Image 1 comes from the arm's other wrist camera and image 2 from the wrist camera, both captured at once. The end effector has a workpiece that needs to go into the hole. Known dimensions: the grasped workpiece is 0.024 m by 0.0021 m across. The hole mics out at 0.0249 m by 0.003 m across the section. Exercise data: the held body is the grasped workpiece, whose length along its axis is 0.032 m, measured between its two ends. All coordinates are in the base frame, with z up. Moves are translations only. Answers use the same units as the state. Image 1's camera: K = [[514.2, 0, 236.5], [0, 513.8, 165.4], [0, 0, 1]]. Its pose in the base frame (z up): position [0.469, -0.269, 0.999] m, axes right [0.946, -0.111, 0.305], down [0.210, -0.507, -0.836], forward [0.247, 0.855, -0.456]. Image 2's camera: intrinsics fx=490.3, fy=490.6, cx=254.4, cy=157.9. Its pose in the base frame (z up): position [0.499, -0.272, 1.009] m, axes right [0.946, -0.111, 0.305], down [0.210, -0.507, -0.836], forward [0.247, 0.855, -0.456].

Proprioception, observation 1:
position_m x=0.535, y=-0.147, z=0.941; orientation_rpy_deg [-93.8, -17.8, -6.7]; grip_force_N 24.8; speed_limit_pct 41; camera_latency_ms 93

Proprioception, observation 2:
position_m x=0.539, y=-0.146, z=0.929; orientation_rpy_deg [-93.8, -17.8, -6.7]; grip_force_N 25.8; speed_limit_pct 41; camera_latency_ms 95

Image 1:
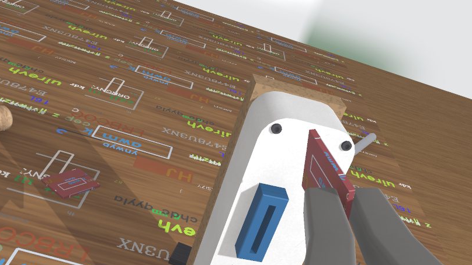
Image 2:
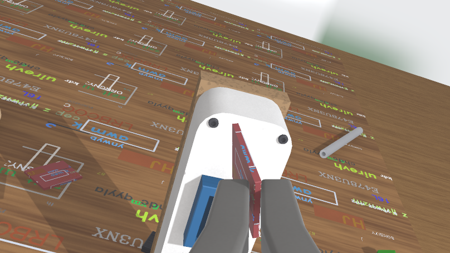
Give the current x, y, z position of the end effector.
x=0.539, y=-0.146, z=0.929

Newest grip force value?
25.8 N

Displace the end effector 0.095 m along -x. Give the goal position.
x=0.444, y=-0.146, z=0.929

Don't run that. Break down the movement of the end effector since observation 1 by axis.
x=0.004, y=0.001, z=-0.012

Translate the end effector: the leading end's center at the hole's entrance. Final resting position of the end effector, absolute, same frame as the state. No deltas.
x=0.540, y=-0.131, z=0.886
